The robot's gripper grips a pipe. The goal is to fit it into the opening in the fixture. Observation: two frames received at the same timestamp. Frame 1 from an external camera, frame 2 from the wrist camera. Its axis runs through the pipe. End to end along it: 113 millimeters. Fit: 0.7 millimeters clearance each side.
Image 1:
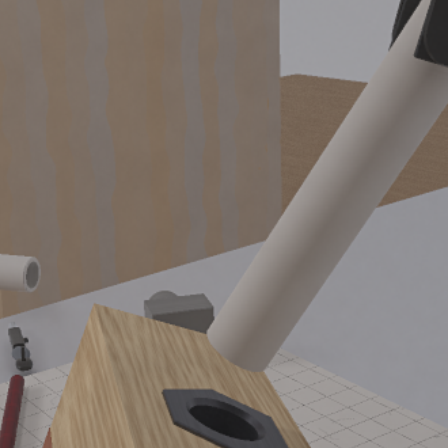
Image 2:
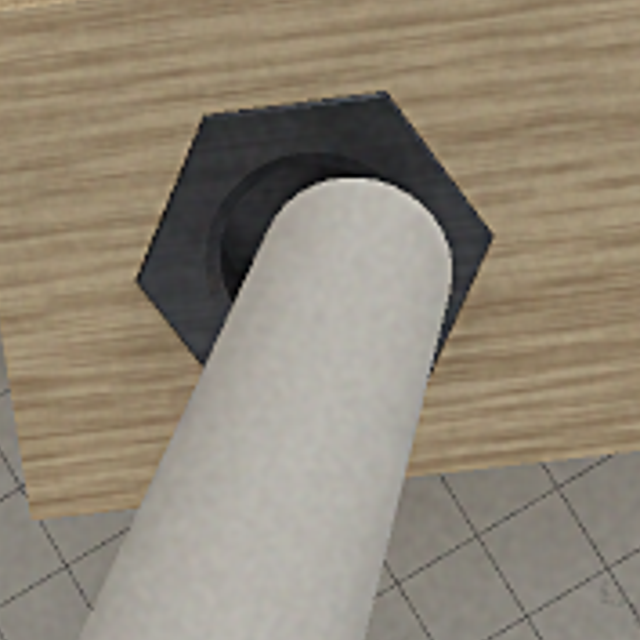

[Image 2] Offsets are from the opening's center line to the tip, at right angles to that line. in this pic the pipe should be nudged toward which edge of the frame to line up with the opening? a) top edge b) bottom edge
b
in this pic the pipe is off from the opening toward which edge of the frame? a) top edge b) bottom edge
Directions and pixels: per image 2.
a
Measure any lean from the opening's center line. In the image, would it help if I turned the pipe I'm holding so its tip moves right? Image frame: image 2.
No
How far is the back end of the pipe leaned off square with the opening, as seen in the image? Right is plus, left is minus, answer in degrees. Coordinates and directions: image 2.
-9°
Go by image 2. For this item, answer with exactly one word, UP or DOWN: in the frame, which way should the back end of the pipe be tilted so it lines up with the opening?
UP
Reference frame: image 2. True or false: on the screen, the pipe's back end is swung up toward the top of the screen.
False
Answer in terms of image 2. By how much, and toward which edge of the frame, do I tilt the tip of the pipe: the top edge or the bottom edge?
10° toward the bottom edge
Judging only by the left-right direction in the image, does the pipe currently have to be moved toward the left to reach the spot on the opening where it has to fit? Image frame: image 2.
Yes
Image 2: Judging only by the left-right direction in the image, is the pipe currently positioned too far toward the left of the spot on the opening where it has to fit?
No
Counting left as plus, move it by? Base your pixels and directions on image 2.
4.0 mm
